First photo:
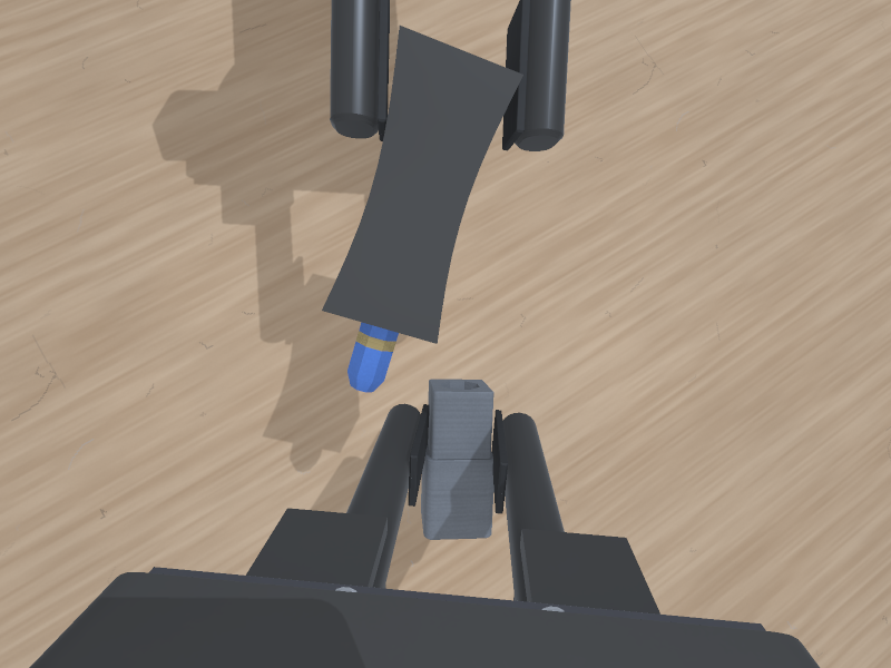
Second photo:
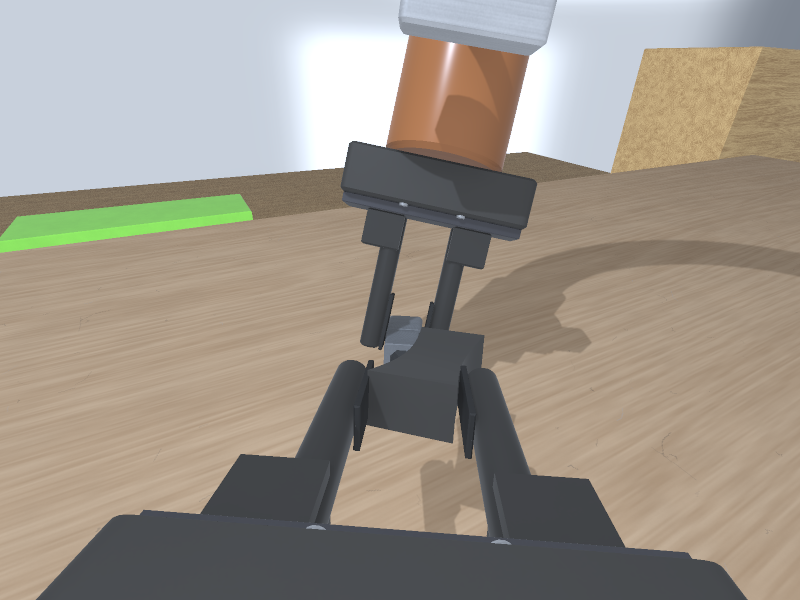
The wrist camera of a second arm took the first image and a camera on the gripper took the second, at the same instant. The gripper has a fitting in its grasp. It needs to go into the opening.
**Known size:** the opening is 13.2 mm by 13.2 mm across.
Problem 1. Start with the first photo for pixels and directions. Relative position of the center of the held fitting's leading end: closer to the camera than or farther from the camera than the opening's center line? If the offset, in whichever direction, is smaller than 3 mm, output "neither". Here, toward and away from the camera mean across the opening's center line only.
closer
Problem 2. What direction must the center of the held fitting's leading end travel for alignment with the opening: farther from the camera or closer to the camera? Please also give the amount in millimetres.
17.4 mm farther
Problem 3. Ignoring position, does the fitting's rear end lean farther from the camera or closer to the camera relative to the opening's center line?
closer
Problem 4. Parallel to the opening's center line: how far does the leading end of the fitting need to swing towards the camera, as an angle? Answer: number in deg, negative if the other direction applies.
+5
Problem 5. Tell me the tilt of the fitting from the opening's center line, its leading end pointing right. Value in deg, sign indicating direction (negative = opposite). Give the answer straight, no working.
-15
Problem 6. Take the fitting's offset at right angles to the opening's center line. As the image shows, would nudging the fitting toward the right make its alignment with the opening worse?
No
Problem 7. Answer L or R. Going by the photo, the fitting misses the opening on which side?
L
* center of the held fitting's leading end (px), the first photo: (362, 387)
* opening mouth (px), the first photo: (459, 385)
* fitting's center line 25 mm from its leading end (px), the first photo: (385, 310)
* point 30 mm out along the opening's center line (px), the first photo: (463, 299)
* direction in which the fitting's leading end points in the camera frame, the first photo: [-0.30, 0.94, 0.16]
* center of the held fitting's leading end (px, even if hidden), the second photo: (458, 340)
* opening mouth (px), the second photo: (400, 360)
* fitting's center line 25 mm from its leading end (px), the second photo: (449, 352)
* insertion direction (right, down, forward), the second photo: [0.06, -0.26, 0.96]
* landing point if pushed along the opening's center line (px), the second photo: (458, 338)
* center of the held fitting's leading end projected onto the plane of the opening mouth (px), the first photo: (362, 395)
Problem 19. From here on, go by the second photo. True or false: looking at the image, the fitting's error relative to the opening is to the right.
True
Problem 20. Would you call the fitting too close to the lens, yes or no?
Yes
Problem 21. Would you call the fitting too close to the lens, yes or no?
Yes
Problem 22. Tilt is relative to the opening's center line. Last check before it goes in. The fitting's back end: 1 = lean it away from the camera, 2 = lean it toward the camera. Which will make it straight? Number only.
1
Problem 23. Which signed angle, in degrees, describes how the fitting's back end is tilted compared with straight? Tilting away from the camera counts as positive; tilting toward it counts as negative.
-7°
